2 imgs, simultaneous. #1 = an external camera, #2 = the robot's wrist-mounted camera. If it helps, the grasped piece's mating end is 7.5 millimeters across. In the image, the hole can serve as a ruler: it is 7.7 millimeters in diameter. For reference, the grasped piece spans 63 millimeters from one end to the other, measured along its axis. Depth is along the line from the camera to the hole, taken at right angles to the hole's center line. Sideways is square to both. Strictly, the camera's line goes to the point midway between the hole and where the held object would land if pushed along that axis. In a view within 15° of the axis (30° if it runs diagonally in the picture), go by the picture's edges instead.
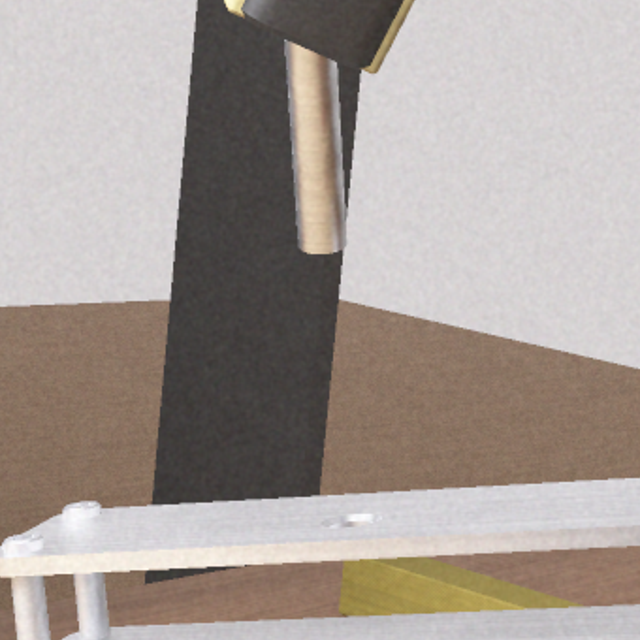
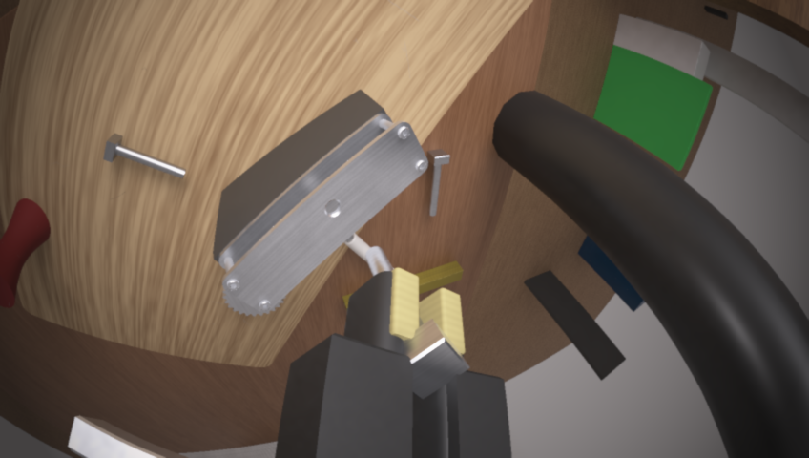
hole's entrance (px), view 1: (351, 520)
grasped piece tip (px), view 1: (322, 244)
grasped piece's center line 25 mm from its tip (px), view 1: (313, 90)
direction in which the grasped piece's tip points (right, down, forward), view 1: [0.04, 0.92, 0.39]
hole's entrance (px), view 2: (333, 208)
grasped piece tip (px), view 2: (374, 255)
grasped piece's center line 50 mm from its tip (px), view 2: (414, 337)
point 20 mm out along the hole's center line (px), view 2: (350, 227)
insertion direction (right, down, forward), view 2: [-0.55, -0.48, 0.69]
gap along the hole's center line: 43 mm
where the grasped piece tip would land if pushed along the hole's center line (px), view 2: (333, 208)
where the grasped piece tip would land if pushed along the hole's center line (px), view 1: (350, 520)
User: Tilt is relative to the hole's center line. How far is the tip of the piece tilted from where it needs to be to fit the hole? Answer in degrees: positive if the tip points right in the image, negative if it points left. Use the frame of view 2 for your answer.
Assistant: +8°
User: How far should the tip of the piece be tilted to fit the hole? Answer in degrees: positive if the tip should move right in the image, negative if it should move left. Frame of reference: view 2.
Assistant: -8°
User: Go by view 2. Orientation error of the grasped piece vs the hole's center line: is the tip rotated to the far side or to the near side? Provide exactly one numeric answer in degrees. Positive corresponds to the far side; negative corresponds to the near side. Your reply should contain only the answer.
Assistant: 20
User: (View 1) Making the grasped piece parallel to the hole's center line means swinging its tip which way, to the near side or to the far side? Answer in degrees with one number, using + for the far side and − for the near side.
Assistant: -21
